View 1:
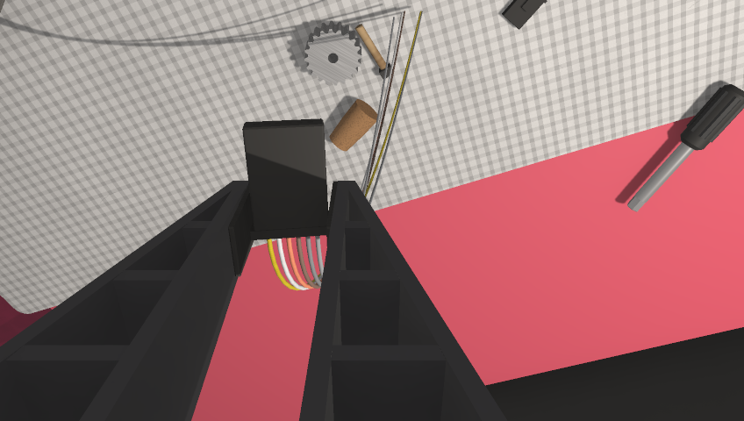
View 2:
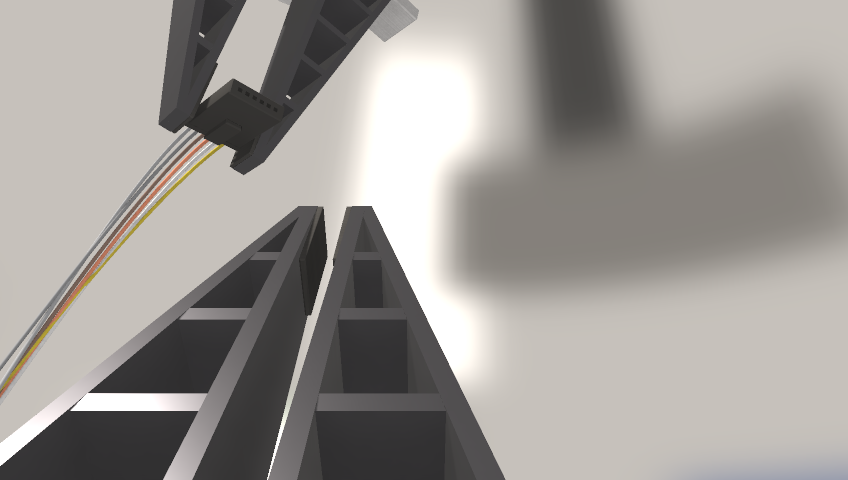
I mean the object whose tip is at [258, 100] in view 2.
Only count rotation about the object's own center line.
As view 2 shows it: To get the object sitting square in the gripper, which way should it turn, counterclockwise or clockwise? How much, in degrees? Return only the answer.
clockwise, 7°
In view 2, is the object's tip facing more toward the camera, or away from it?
toward
